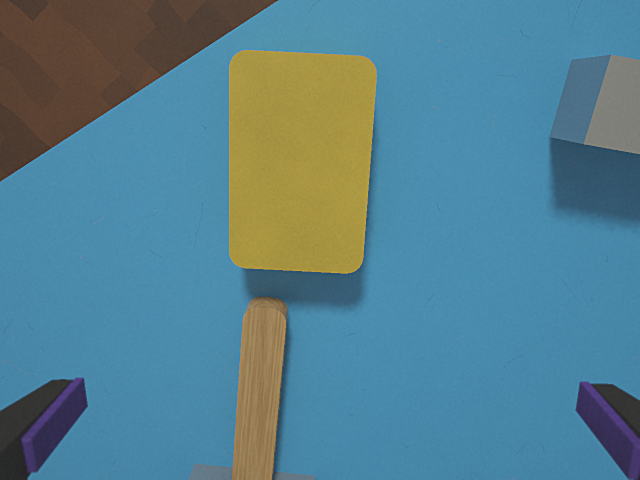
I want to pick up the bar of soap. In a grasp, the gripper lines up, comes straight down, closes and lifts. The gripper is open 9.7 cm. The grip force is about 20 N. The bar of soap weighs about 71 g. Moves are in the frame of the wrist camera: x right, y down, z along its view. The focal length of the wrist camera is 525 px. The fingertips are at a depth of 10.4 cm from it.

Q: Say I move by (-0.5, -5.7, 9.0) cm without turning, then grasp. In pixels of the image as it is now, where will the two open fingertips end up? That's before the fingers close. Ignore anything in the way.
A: (181, 167) and (443, 167)

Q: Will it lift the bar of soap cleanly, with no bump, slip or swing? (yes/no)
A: yes

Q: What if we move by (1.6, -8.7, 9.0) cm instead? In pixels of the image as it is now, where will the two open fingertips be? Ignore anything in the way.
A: (237, 88) and (500, 87)

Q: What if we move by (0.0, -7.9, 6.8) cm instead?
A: (178, 90) and (474, 89)

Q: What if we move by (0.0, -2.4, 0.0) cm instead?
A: (86, 269) and (576, 271)

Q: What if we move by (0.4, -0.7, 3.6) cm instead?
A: (160, 327) and (524, 330)
